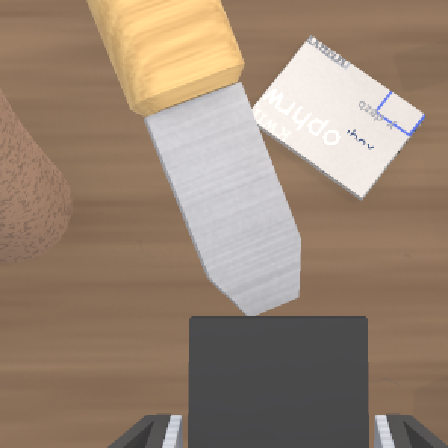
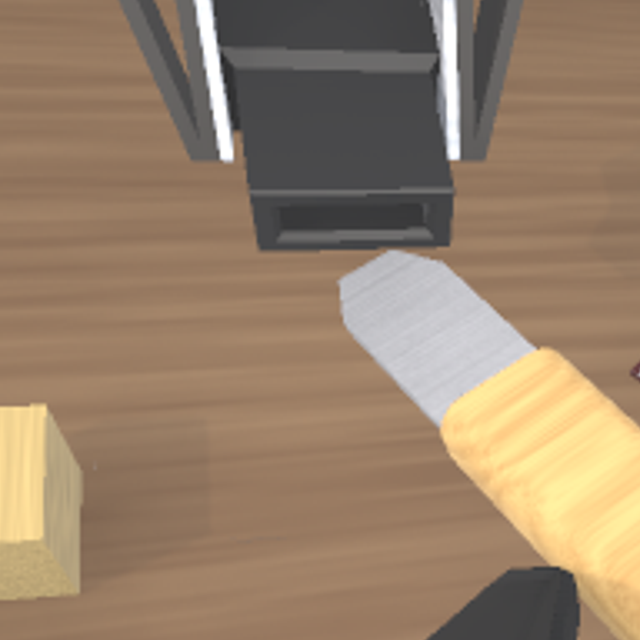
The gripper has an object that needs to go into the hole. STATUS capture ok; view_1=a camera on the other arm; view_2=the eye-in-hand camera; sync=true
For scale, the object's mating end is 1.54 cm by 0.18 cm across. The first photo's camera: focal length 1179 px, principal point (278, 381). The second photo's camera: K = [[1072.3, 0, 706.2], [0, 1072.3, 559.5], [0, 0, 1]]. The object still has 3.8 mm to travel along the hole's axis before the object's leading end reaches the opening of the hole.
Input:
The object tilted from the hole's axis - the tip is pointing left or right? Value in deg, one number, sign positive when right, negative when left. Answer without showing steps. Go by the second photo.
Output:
-23
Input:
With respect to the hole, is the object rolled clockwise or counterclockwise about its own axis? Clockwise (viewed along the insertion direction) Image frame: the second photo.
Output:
counterclockwise
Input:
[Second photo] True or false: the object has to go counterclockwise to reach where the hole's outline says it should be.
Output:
False.
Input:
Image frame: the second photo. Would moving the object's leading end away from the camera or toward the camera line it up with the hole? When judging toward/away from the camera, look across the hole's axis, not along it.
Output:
toward
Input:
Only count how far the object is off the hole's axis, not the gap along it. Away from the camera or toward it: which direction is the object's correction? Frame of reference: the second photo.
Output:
Toward the camera.
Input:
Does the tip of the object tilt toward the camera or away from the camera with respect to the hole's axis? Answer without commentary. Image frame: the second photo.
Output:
away
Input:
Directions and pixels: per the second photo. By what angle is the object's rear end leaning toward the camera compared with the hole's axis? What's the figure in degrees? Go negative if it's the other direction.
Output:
+19
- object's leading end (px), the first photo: (273, 307)
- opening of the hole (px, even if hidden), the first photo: (278, 325)
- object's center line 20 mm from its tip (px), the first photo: (224, 182)
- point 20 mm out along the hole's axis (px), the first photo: (278, 195)
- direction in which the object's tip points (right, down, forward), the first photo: [0.36, 0.92, 0.16]
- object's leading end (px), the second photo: (366, 267)
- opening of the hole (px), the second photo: (356, 222)
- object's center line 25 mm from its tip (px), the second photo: (464, 364)
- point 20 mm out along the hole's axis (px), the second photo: (377, 350)
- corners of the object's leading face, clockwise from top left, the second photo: (338, 279), (391, 249), (394, 254), (341, 285)
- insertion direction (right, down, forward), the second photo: [-0.24, -0.91, 0.34]
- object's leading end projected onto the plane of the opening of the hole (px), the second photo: (362, 244)
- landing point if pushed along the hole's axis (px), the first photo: (273, 331)
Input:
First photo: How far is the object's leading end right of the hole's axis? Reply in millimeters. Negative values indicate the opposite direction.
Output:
-0.7
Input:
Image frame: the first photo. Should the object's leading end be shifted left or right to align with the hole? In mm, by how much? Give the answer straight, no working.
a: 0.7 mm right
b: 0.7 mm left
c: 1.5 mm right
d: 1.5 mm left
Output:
a
